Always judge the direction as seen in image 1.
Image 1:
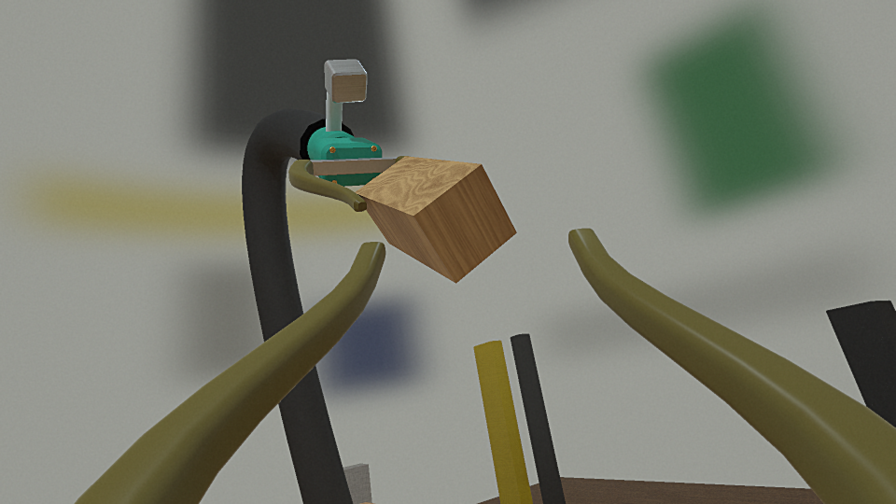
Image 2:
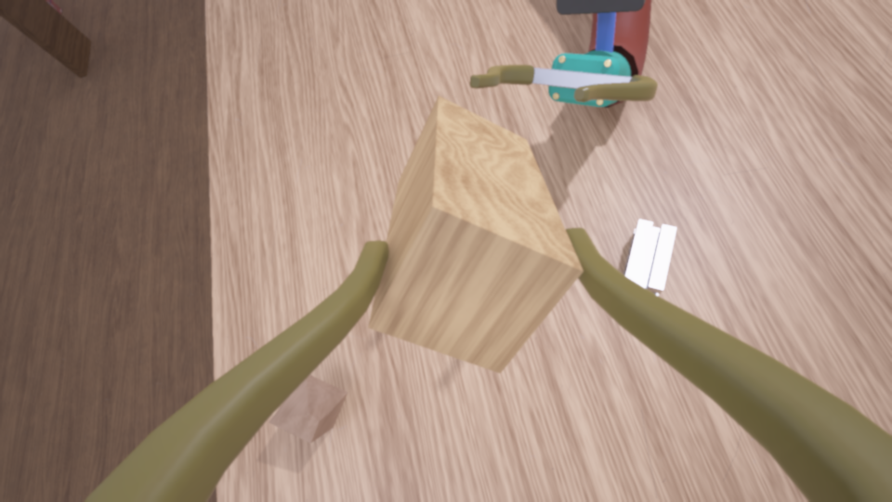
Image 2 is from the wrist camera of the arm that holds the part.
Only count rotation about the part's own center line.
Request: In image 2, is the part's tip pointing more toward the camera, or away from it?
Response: away

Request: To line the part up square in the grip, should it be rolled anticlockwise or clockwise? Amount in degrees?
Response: 31° clockwise

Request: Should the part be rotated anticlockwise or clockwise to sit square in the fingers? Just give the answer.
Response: clockwise
